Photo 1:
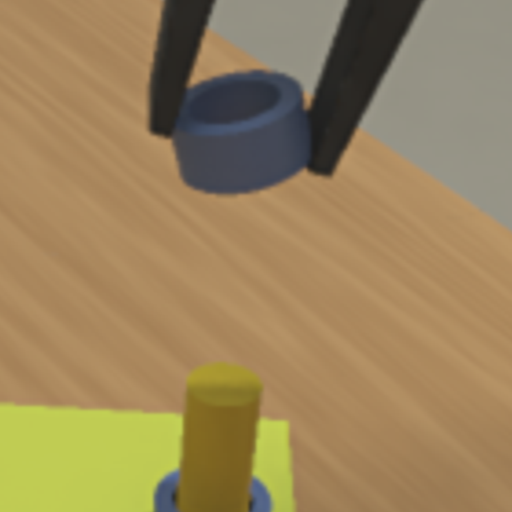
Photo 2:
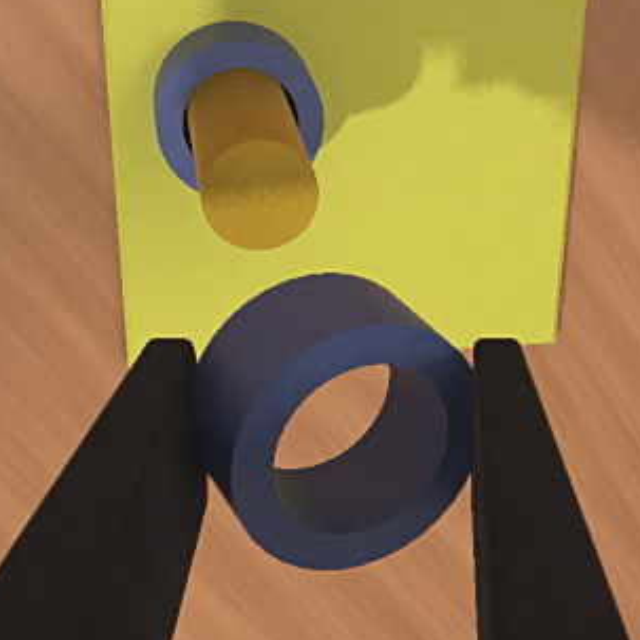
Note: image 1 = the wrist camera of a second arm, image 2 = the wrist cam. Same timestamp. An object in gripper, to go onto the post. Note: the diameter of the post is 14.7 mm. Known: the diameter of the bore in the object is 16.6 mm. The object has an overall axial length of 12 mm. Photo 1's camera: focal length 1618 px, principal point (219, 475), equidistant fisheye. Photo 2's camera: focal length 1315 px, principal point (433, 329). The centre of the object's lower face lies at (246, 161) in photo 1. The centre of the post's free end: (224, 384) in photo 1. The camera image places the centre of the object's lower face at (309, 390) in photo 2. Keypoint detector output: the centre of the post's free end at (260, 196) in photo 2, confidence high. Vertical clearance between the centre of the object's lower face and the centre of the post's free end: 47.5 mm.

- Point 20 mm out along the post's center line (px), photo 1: (233, 295)
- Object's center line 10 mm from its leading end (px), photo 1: (235, 111)
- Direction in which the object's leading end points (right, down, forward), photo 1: [0.19, 0.76, 0.62]
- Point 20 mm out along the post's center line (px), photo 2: (277, 261)
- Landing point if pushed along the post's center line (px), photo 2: (260, 204)
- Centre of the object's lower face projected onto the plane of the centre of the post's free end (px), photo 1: (224, 381)
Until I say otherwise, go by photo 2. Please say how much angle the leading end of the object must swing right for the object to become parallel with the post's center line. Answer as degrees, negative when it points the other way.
+15
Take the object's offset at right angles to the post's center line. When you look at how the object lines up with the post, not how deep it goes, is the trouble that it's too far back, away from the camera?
Yes
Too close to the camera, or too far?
Too far.
